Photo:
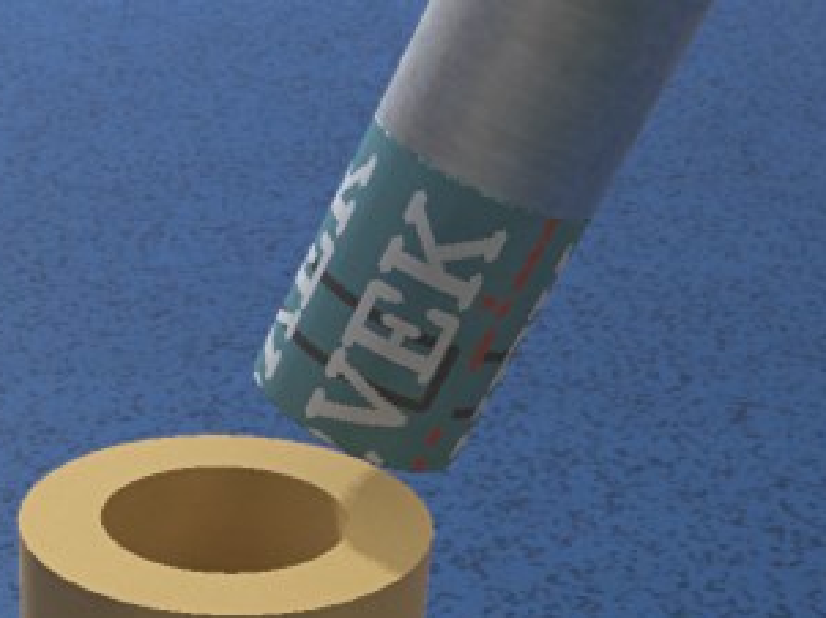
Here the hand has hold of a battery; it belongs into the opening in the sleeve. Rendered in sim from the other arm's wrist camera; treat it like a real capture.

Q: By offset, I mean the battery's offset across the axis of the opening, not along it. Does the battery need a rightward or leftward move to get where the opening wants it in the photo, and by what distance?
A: Leftward, 9.9 mm
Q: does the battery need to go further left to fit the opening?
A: yes
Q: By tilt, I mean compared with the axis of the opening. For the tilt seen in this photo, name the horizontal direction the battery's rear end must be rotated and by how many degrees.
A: Left, 22°
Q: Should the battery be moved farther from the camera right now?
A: No
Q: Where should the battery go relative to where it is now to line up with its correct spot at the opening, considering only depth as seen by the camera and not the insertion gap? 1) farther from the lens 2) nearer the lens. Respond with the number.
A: 2
